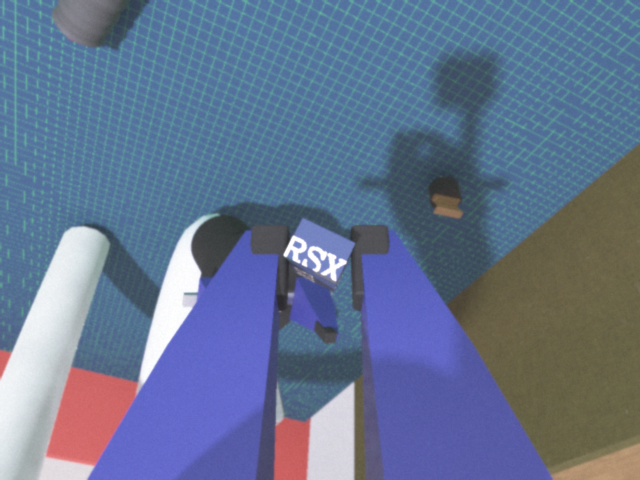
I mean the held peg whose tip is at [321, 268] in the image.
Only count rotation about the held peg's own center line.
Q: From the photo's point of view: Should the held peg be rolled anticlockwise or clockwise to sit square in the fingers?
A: anticlockwise
